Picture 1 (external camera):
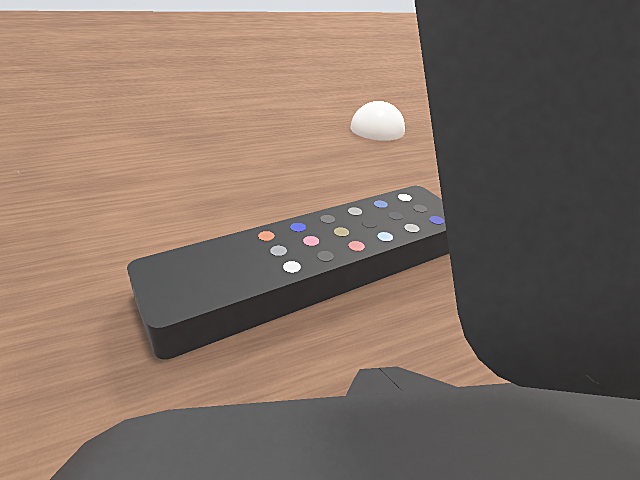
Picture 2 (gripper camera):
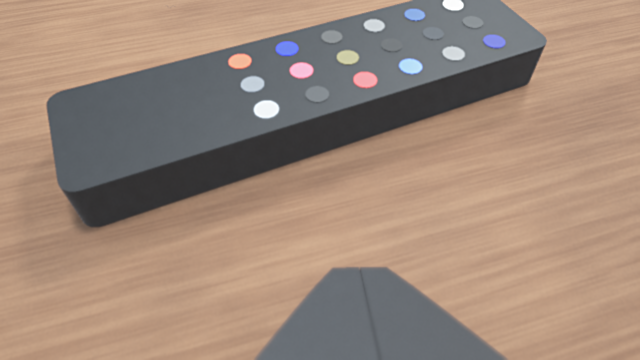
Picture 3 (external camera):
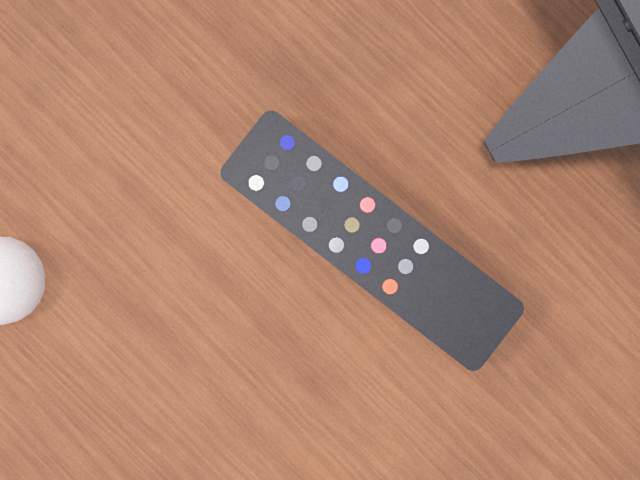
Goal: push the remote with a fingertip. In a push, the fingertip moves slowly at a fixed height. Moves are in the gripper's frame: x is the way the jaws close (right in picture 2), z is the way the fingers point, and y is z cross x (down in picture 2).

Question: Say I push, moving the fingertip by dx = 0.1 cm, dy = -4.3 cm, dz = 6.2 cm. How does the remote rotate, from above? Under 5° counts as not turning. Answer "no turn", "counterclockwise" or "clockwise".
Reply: counterclockwise
